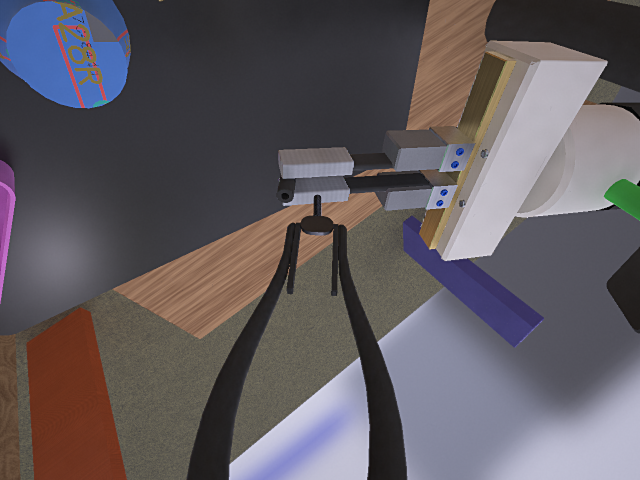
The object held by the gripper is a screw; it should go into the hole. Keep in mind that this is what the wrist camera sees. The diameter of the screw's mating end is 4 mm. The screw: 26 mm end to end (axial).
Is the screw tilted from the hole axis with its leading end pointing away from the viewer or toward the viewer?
toward
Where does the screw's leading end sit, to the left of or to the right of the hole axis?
right
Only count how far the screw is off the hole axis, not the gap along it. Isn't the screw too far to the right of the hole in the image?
Yes
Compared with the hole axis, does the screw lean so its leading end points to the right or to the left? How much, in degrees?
2° left
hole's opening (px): (285, 196)
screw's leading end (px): (317, 197)
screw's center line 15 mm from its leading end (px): (317, 217)
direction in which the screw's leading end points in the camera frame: [0.01, -0.74, 0.67]
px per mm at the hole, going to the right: 2.0
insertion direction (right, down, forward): [0.02, -0.67, 0.74]
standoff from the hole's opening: 0.3 mm
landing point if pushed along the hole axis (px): (317, 197)
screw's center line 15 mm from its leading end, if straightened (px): (316, 215)
